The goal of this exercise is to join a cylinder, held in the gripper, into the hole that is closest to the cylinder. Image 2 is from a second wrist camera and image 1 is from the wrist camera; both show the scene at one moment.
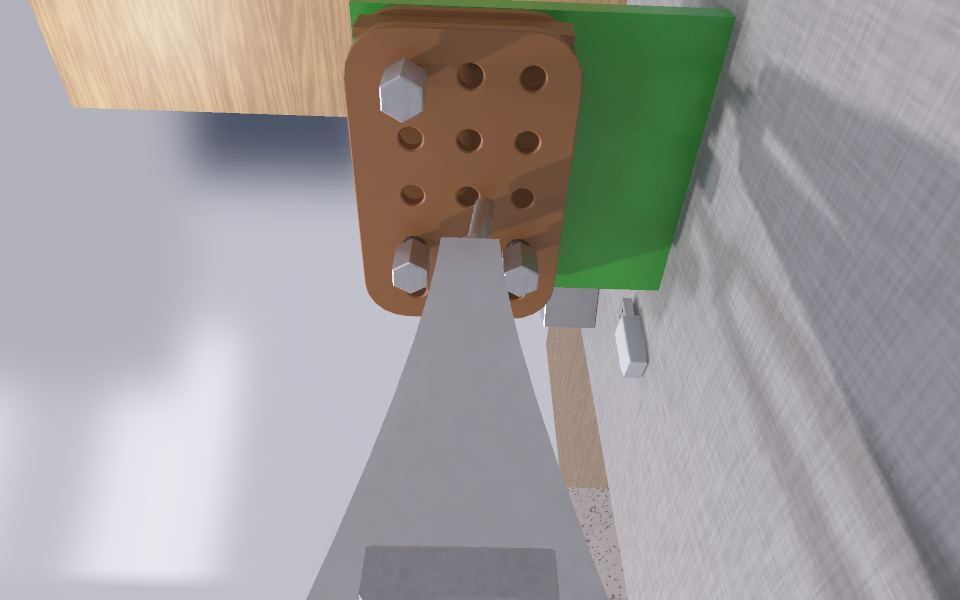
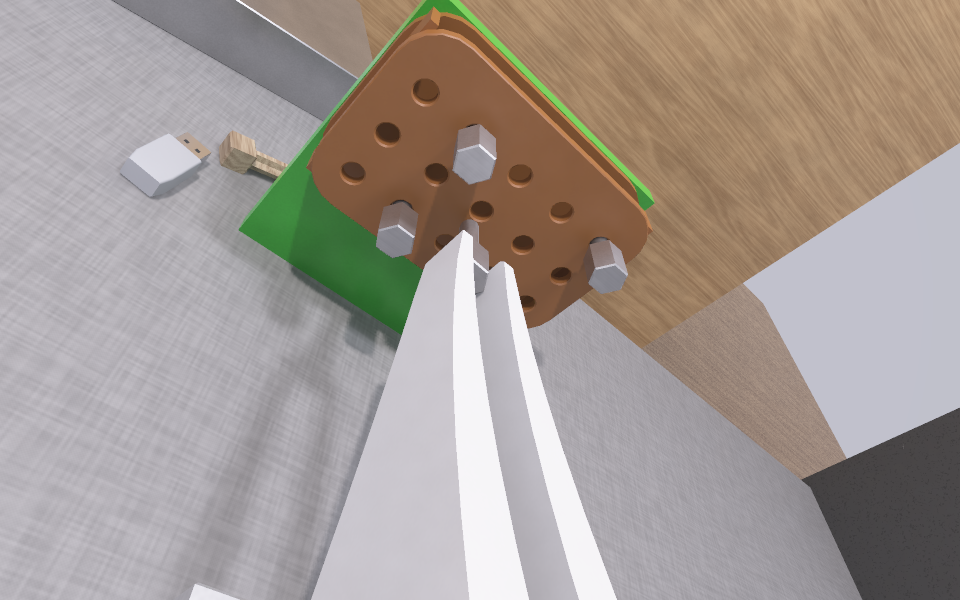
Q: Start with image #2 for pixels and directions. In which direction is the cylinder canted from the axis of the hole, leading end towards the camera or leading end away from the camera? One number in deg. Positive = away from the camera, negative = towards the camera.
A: 9
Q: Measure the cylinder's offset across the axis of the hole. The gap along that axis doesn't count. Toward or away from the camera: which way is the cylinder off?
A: Away from the camera
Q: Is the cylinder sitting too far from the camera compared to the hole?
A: Yes
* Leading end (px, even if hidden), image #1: (485, 204)
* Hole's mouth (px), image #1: (467, 197)
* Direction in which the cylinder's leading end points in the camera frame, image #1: [0.13, -0.71, 0.69]
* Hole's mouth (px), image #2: (481, 211)
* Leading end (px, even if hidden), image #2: (469, 227)
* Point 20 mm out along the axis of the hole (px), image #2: (481, 243)
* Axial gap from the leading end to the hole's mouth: 4 mm
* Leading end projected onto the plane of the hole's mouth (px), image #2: (469, 221)
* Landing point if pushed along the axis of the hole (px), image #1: (485, 198)
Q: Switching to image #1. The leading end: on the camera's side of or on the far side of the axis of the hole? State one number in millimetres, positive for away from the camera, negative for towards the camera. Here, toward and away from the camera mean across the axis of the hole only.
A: 0
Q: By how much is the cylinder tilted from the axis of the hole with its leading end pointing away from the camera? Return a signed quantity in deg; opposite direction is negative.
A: -6
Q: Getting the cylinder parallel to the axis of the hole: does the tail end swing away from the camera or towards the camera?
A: Towards
